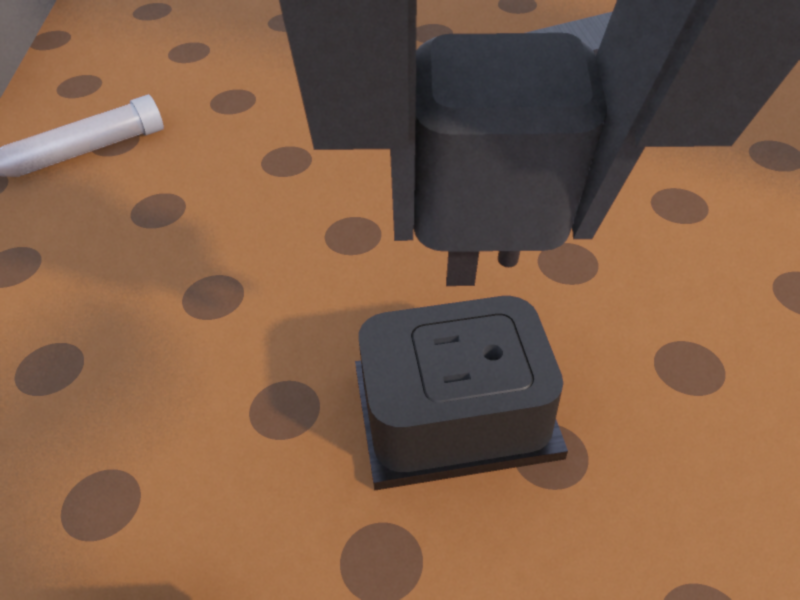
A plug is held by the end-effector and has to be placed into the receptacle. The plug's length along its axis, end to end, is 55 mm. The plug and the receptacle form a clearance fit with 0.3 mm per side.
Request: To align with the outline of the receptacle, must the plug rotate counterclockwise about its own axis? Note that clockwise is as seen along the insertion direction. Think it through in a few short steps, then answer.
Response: Across its tip, its midline runs from (445, 260) to (517, 260)
Matched to the receptacle, that would run from (446, 265) to (516, 255)
So it's rolled about 9° clockwise
Final answer: yes
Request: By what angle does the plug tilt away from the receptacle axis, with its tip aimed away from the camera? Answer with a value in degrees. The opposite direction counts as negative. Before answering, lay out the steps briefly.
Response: Tip at (481, 260)
50 mm back along its center line: (506, 92)
If it were straight, that would be at (495, 57)
The difference has a component of 29.5 px closer to the camera
At about 3.02 px/mm, that's 29.5 / 3.02 = 9.8 mm
Its rear end leans asin(9.8 / 50) = 11° that way, so its tip points farther from the camera
Final answer: 11
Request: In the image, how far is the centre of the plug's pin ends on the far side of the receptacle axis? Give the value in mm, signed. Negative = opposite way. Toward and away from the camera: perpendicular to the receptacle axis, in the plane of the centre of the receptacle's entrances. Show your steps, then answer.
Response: Tip at (481, 260), receptacle at (470, 355)
Gap along the axis ≈ 36.1 mm
Pushed straight in, it lands at (474, 359)
Its miss has a component of 3.4 px closer to the camera
Scale that way ≈ 3.0 px/mm
Offset = 3.4 / 3.0 = 1.1 mm
Final answer: -1.1
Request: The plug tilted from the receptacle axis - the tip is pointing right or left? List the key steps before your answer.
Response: Tip at (481, 260)
50 mm back along its center line: (506, 92)
If it were straight, that would be at (495, 57)
The difference has a component of 12.2 px right
At about 5.84 px/mm, that's 12.2 / 5.84 = 2.1 mm
Its rear end leans asin(2.1 / 50) = 2° that way, so its tip points left
Final answer: left
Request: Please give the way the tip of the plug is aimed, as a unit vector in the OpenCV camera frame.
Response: [0.01, 0.53, 0.85]
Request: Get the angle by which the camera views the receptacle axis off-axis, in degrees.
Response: 39°
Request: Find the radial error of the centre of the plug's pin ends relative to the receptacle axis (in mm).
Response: 1.6 mm
